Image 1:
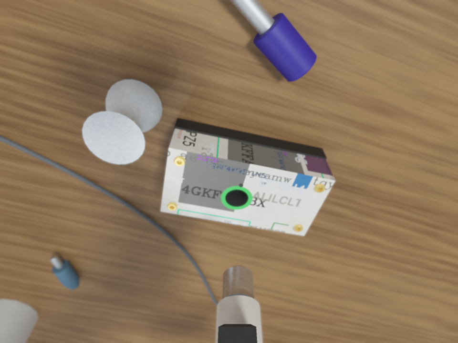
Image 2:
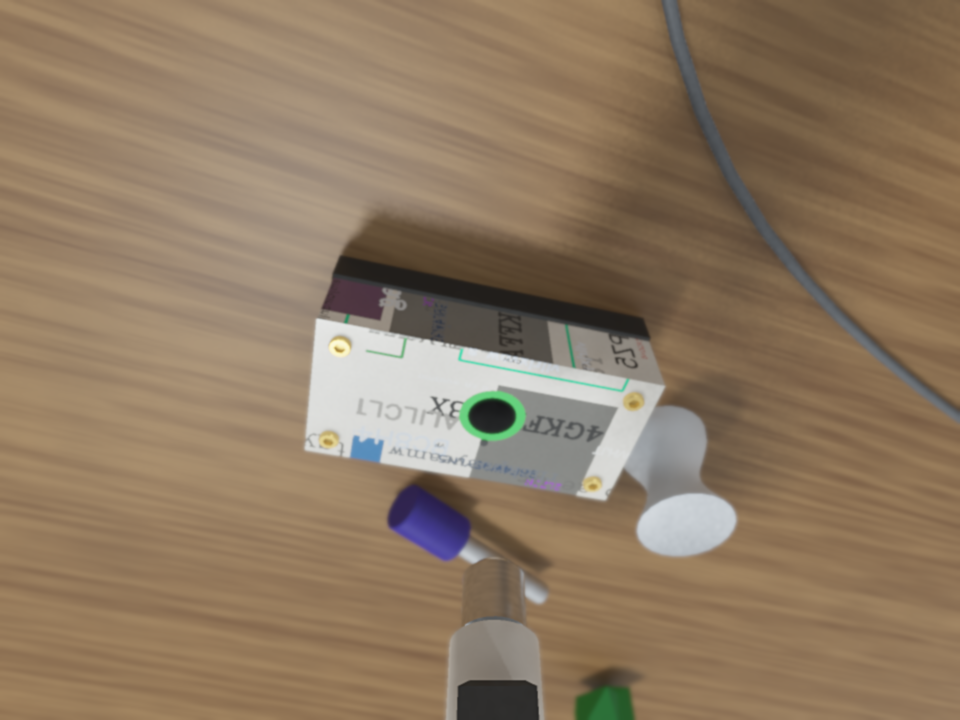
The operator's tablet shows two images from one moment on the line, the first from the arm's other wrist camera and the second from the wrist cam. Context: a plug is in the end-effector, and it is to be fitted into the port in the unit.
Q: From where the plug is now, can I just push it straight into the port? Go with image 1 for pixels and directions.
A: Yes. It's lined up and straight, so push it straight in.
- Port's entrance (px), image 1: (236, 198)
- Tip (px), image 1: (237, 271)
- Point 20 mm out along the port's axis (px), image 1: (237, 228)
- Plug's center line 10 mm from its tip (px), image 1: (238, 296)
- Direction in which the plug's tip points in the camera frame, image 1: [0.01, -0.60, 0.80]
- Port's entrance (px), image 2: (492, 416)
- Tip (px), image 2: (493, 570)
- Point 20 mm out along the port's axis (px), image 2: (492, 480)
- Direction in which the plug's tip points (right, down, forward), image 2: [0.01, -0.60, 0.80]
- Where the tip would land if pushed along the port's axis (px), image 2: (491, 416)
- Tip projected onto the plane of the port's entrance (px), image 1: (236, 198)
